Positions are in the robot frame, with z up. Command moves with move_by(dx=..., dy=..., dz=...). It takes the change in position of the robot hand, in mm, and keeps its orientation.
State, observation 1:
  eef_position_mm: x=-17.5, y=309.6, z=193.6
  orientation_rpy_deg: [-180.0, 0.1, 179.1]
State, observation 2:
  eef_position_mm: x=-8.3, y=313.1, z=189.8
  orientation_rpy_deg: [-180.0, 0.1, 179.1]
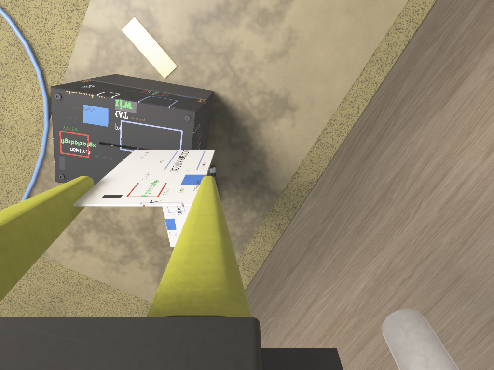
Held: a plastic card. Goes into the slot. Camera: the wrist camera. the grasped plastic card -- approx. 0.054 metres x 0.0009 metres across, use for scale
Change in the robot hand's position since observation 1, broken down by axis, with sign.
x=9.2, y=3.5, z=-3.8
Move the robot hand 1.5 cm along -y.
move_by(dx=0.0, dy=-15.0, dz=0.0)
